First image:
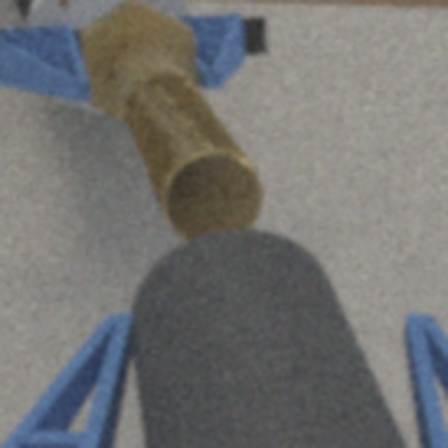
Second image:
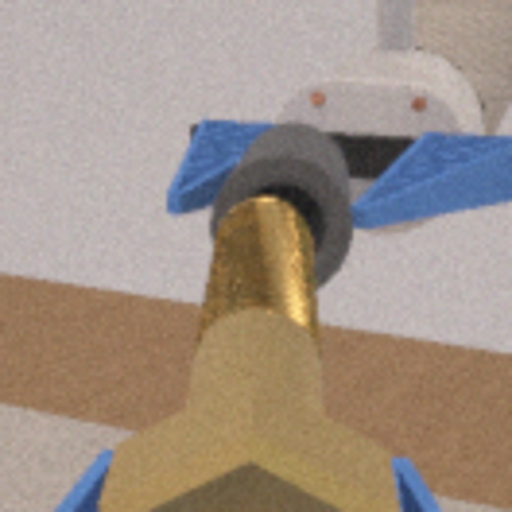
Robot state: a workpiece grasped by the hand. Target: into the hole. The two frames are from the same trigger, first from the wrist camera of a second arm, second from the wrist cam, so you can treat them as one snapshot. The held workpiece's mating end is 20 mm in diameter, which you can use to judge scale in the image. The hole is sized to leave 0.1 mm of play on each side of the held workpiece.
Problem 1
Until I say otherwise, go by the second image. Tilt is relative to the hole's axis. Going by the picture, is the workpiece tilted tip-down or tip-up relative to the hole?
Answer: tip-up

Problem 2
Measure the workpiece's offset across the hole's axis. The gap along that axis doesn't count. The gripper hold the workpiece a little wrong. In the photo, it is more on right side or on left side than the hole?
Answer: Left side

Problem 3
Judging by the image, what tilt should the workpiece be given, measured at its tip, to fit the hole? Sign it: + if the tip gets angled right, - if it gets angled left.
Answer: 2°

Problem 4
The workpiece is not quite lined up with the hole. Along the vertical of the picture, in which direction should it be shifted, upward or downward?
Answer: Downward

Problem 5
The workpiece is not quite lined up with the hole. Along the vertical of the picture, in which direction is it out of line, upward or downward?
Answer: Upward
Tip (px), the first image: [213, 200]
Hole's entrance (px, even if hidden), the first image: [233, 318]
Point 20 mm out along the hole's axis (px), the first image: [214, 256]
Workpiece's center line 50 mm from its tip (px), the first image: [173, 126]
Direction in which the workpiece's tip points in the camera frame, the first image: [0.25, 0.46, -0.85]
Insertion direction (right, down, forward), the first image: [0.21, 0.56, -0.80]
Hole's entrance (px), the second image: [281, 229]
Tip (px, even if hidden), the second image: [263, 244]
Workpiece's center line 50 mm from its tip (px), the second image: [259, 335]
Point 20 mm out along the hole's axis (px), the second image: [277, 245]
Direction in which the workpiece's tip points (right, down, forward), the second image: [0.01, -0.47, 0.88]
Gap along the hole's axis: 35.7 mm
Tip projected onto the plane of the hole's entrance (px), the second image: [271, 216]
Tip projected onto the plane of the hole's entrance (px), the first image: [246, 301]

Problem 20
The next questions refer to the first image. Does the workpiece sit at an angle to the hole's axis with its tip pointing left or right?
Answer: Right

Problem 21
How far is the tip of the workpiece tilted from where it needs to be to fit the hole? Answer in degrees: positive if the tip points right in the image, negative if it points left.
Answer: +4°

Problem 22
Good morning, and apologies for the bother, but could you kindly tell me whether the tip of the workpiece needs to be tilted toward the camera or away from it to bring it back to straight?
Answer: Away

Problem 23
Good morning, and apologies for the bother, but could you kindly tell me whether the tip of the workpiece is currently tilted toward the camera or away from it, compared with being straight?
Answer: Toward
